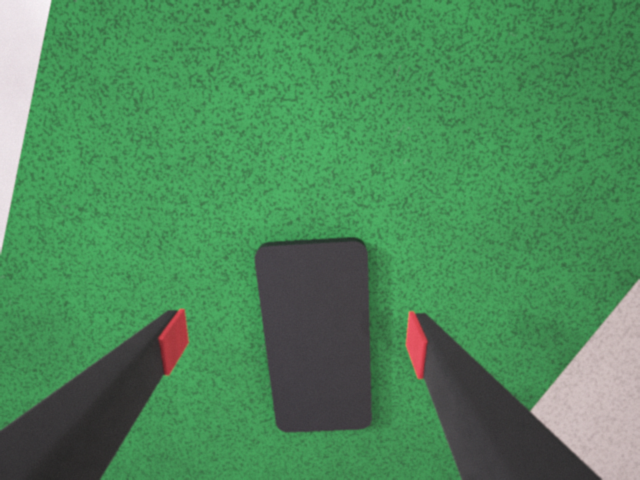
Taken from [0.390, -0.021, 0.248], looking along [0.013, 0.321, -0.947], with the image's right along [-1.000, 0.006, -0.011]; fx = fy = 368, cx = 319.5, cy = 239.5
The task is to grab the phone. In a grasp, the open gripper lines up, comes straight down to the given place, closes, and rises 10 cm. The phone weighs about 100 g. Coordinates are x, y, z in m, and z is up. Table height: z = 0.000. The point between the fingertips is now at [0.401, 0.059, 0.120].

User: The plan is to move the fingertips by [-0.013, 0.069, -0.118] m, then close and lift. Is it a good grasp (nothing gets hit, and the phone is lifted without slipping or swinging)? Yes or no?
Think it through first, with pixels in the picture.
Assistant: Open fingertips: [269, 320] and [384, 321]
Their height above the table: 0.002 m
Way in: a finger hits the phone at [266, 334].
Answer: No

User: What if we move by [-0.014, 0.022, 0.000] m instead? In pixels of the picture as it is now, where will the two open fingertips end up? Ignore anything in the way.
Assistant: [226, 371] and [437, 374]

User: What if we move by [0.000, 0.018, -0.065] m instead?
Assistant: [230, 292] and [381, 294]

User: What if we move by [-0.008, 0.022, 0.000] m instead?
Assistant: [213, 372] and [424, 375]

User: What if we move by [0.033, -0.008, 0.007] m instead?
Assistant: [90, 316] and [324, 319]

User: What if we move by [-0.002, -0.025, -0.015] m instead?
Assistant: [197, 254] and [408, 256]

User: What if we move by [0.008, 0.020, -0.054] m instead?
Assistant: [210, 305] and [368, 306]

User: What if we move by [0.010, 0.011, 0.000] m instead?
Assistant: [165, 349] and [380, 352]
